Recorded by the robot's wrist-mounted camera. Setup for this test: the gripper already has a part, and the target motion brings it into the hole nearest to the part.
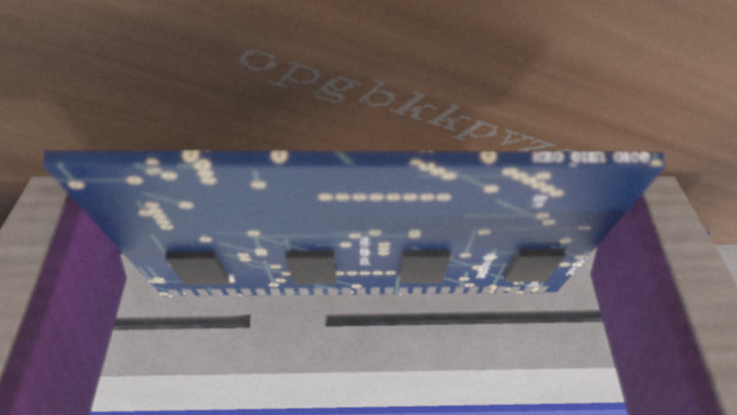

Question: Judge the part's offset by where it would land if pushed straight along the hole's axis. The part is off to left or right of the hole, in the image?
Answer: Left

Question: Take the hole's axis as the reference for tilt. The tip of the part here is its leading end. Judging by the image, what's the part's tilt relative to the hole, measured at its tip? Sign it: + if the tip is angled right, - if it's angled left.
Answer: -4°

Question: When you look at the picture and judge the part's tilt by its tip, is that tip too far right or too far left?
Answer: The tip is too far left.

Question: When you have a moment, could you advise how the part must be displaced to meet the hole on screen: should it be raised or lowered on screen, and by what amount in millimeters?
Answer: Lowered, 1 mm

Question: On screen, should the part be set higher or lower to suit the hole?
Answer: lower

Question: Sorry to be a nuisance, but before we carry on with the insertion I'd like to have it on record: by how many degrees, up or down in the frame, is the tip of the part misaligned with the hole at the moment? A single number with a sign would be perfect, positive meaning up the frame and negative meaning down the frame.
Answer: +2°
